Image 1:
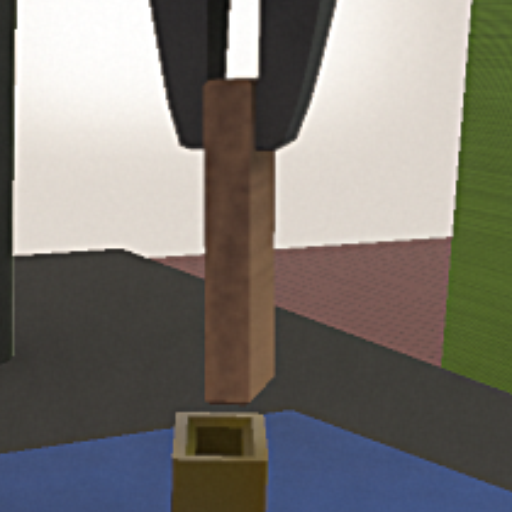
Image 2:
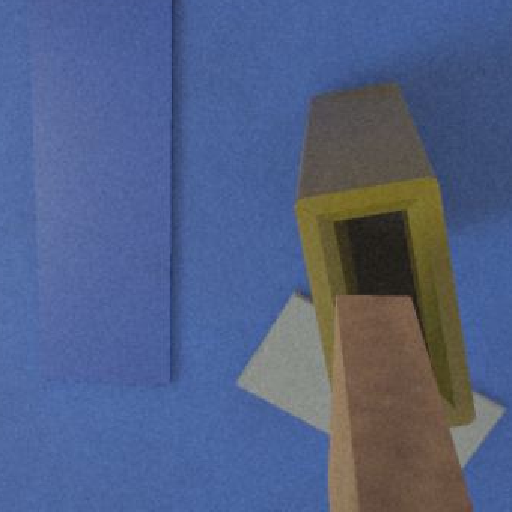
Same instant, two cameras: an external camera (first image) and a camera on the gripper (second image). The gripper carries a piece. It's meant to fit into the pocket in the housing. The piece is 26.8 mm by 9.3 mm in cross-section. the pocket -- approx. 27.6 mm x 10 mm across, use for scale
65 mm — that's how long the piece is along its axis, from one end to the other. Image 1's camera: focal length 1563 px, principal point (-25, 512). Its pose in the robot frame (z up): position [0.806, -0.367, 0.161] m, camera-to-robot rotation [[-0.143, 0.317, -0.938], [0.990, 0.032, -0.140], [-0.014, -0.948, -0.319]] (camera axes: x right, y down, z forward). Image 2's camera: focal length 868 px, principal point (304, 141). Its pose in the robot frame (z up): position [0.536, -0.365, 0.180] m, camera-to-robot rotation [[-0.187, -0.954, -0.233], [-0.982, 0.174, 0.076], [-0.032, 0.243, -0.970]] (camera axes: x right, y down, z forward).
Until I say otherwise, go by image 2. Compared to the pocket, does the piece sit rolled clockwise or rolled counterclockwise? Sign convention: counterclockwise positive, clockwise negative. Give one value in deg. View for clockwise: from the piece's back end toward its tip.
-12.5
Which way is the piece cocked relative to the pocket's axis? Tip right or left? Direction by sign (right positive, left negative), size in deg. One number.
-2.3
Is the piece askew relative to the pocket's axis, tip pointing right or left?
left
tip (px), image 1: (240, 392)
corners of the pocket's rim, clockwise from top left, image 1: (196, 417), (242, 418), (245, 454), (195, 453)
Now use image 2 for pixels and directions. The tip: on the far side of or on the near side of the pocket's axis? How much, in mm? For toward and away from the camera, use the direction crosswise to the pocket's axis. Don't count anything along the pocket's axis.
far side, 6.0 mm
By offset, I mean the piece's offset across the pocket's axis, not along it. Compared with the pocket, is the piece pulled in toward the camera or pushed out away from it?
Pushed out
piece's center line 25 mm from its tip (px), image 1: (240, 274)
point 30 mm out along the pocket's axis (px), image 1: (225, 294)
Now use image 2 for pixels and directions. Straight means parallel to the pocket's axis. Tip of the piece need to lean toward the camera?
No
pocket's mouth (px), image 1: (219, 435)
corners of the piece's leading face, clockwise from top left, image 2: (342, 298), (402, 299), (391, 471), (334, 470)
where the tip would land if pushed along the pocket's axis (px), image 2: (365, 357)
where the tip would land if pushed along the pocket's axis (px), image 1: (239, 428)
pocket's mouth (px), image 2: (387, 315)
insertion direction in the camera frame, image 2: [0.03, -0.24, 0.97]
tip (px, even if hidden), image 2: (367, 387)
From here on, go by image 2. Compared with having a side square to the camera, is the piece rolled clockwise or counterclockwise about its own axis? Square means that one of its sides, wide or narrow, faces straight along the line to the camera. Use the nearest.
clockwise
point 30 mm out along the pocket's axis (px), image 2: (405, 442)
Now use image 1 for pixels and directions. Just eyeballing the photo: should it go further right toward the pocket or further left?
It should go further left.
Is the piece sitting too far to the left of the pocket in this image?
No
